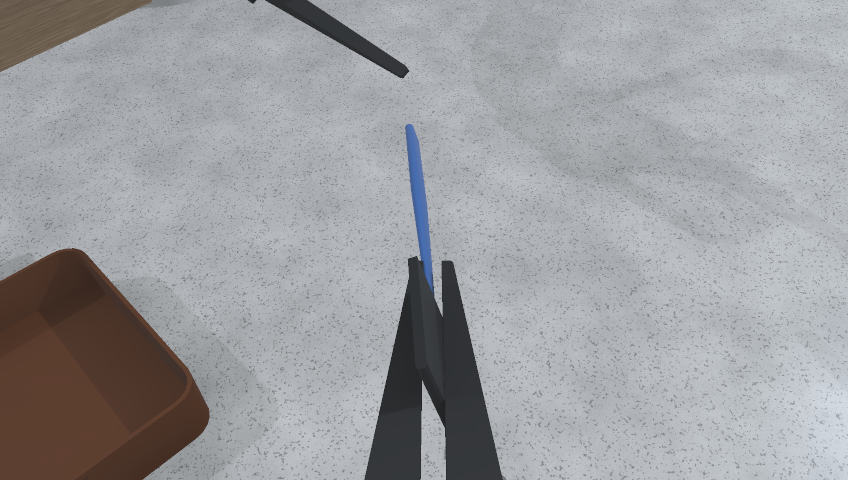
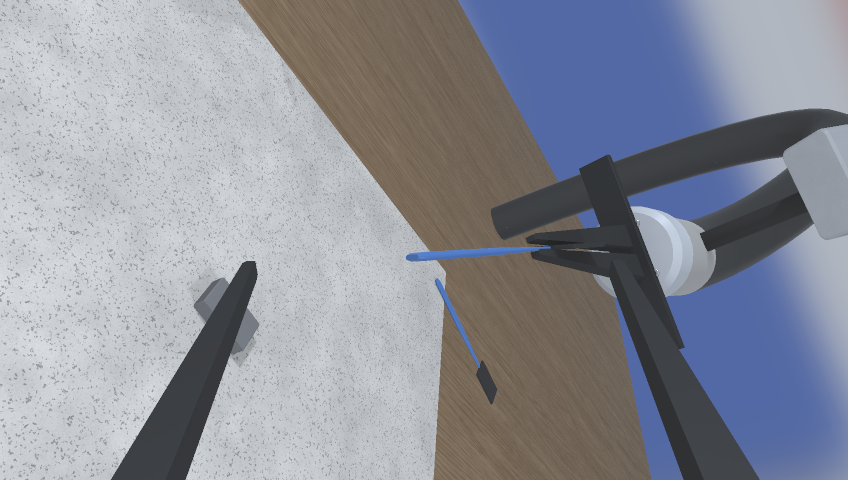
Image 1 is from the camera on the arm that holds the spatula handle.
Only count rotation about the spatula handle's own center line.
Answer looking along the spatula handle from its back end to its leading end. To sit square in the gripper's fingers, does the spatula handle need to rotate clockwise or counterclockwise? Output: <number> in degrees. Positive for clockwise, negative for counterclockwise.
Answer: 17.9

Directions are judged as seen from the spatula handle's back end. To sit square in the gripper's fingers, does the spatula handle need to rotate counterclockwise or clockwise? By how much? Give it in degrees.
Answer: 17.9° clockwise

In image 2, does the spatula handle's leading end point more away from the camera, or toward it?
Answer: toward

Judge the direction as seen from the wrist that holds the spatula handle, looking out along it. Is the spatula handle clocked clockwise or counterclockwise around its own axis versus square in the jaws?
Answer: counterclockwise

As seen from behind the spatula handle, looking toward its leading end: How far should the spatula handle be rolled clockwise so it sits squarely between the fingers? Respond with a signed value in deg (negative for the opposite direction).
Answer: 17.9
